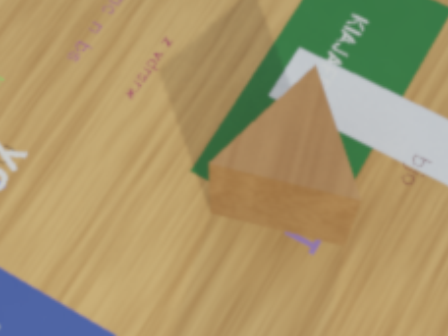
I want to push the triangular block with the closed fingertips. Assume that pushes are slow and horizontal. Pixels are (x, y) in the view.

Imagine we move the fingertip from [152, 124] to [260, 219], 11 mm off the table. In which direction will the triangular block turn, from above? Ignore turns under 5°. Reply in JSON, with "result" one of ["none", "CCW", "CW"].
{"result": "CCW"}
